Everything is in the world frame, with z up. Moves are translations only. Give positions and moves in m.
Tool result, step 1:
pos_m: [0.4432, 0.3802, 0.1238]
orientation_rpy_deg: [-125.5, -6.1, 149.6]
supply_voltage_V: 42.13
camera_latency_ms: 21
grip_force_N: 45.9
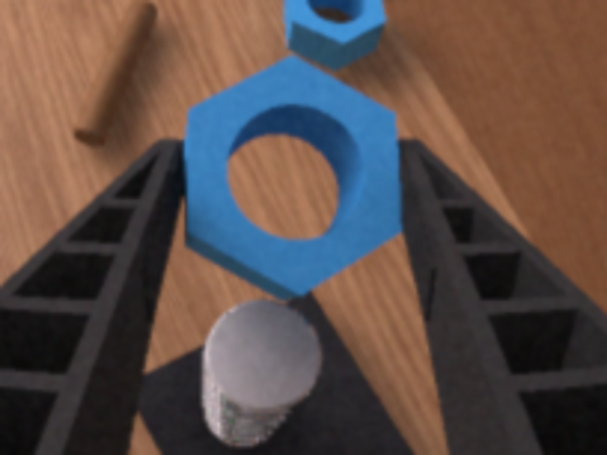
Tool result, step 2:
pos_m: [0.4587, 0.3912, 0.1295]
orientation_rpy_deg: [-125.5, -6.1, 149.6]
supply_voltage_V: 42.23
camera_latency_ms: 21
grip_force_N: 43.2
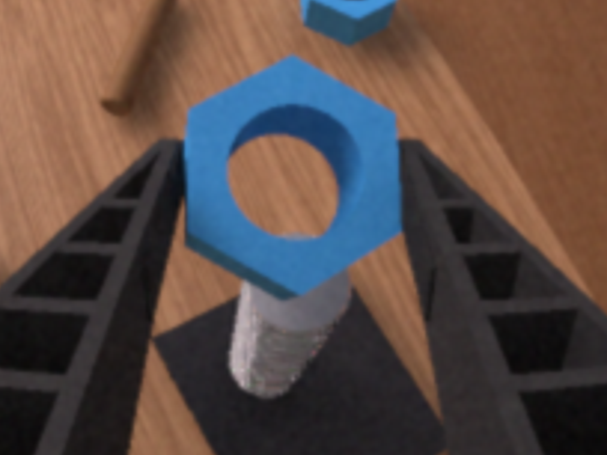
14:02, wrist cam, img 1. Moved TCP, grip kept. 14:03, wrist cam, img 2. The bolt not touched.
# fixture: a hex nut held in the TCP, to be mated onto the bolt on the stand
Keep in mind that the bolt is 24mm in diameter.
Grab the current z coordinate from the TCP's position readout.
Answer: 0.1295

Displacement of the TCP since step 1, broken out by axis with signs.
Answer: [0.0155, 0.0110, 0.0057]
